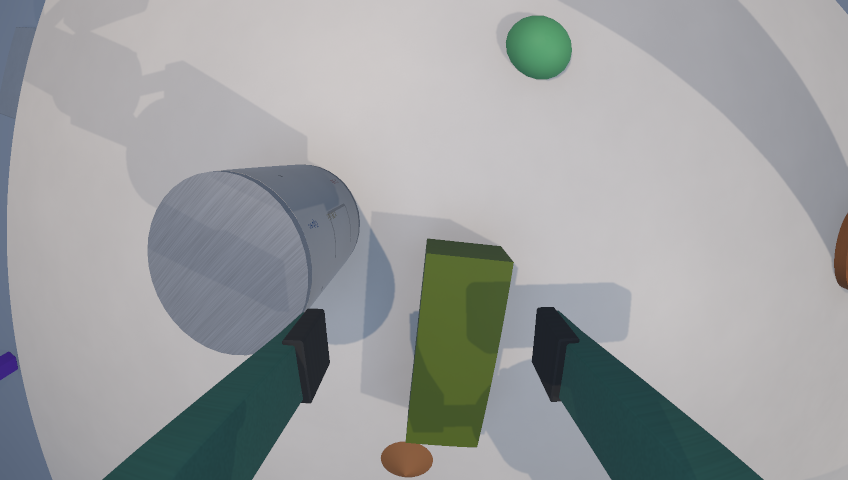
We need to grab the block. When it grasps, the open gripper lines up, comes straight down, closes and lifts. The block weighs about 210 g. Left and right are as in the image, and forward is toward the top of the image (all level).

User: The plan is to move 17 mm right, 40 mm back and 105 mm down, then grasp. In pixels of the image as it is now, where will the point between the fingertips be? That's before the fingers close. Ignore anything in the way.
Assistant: (458, 321)

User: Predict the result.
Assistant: It's held firmly, and lifts cleanly.

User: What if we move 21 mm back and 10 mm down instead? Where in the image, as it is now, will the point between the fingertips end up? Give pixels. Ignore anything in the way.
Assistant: (430, 378)

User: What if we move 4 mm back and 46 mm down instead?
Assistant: (430, 299)

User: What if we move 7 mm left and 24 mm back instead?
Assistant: (410, 402)

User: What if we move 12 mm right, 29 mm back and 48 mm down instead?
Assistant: (457, 348)

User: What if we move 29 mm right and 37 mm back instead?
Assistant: (512, 428)

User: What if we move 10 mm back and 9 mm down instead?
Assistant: (430, 353)

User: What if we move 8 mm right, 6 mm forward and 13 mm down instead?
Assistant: (453, 306)

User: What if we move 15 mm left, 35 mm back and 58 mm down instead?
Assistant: (399, 350)
